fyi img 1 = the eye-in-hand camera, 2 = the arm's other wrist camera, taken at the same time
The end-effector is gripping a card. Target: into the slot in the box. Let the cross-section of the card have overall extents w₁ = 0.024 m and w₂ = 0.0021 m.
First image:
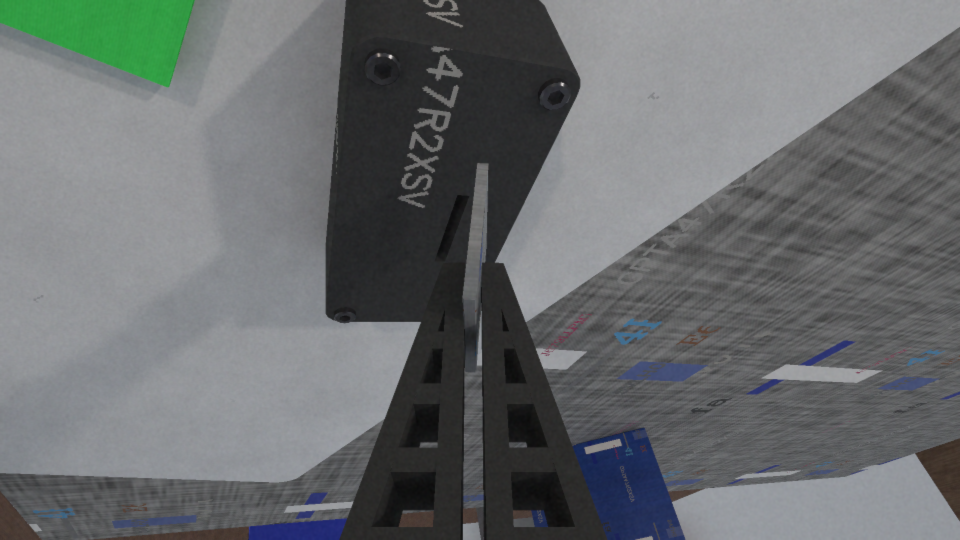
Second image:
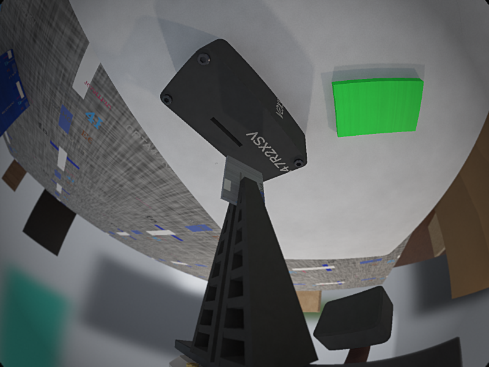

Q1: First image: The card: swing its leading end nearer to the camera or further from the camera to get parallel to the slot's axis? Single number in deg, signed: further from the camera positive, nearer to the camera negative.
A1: -4

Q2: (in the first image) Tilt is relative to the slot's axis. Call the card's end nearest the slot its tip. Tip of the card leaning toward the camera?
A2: No

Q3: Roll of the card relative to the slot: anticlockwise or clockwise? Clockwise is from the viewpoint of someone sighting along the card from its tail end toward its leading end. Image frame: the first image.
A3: anticlockwise

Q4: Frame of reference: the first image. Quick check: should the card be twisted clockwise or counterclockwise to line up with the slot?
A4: clockwise

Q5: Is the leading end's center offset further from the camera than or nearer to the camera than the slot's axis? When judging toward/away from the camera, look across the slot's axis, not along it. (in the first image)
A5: nearer

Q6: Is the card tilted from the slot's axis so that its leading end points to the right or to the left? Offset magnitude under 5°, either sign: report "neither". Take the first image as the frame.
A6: right

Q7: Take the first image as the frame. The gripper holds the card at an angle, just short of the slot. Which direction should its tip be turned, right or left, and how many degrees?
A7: Left, 13 degrees

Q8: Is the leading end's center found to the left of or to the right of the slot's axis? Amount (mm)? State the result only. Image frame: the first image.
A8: right, 8.1 mm

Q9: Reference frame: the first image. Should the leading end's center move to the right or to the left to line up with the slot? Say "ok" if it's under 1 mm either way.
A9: left
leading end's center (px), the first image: (482, 208)
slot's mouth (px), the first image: (450, 230)
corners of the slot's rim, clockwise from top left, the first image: (457, 194), (469, 195), (444, 261), (434, 261)
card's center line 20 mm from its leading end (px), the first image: (475, 283)
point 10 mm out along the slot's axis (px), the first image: (456, 262)
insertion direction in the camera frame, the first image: [-0.16, -0.80, 0.58]
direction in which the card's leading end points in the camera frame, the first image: [0.08, -0.78, 0.62]
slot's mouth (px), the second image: (227, 132)
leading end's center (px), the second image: (244, 165)
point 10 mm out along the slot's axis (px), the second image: (222, 143)
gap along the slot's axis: 10.3 mm
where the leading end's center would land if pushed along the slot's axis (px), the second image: (247, 153)
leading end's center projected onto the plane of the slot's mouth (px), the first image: (474, 173)

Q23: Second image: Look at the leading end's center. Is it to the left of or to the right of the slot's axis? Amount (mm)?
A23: right, 15.5 mm
